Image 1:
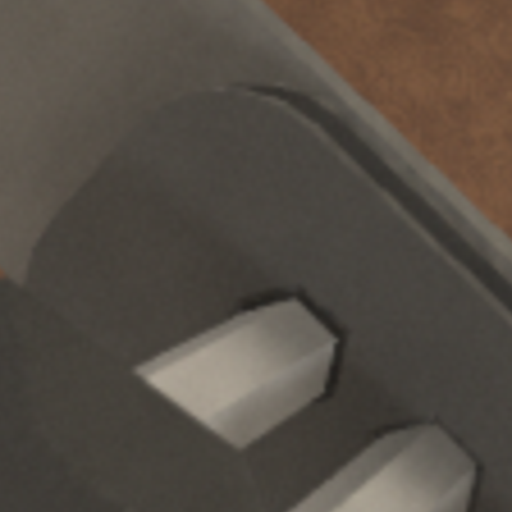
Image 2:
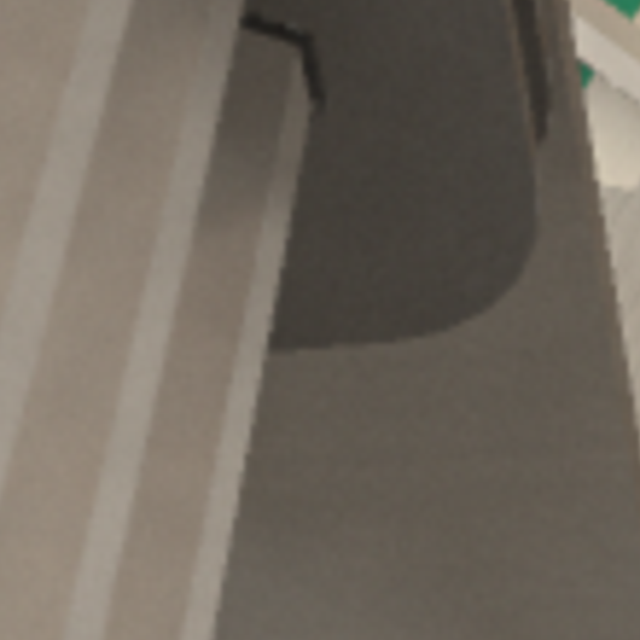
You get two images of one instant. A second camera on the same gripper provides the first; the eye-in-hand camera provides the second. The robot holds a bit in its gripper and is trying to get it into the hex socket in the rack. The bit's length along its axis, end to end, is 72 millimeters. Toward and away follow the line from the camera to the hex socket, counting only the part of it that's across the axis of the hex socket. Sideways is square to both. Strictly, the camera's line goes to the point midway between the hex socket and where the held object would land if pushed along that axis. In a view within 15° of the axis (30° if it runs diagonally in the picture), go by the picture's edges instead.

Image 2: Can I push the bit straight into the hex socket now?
Yes. It's lined up and straight, so push it straight in.
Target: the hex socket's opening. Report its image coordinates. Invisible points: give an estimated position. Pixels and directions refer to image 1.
(283, 348)
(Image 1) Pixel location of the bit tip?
(284, 351)
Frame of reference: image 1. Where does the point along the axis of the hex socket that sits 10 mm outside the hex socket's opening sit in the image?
(249, 369)
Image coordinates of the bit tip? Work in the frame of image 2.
(238, 77)
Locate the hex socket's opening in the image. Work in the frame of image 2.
(238, 78)
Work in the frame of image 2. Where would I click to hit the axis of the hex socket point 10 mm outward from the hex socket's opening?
(212, 197)
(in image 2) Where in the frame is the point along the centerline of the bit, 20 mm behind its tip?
(185, 325)
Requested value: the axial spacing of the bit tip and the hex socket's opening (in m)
0.0002
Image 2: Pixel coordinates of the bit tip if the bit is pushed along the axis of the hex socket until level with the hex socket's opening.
(239, 75)
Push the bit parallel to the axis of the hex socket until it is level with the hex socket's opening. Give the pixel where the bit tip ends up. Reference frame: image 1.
(285, 351)
